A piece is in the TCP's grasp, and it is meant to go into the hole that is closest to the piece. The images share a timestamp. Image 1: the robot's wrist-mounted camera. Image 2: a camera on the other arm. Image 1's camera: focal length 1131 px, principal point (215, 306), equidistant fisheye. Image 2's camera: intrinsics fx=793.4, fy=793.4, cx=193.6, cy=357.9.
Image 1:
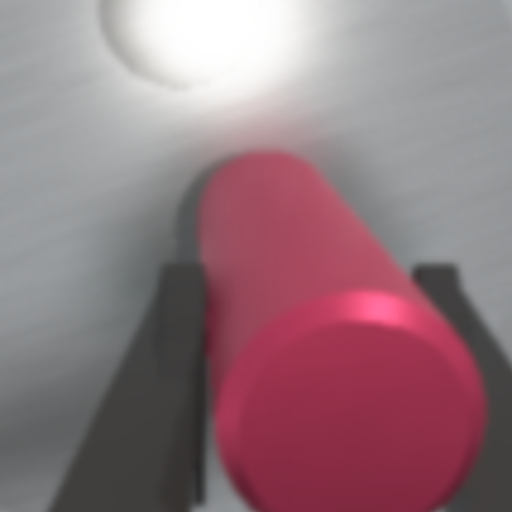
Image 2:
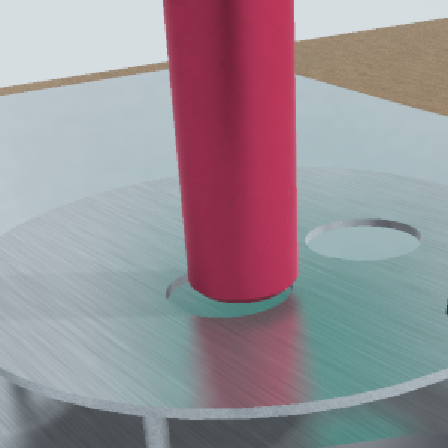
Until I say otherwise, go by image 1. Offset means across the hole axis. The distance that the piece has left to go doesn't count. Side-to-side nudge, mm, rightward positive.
-2 mm

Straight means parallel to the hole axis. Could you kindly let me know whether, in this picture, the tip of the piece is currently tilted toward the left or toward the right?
The tip is tilted toward the left.

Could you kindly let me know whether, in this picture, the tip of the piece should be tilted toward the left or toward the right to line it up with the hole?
The tip should be tilted toward the right.

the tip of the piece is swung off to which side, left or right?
left

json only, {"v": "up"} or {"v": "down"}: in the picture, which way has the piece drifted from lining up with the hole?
{"v": "up"}

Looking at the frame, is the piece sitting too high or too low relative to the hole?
Too high
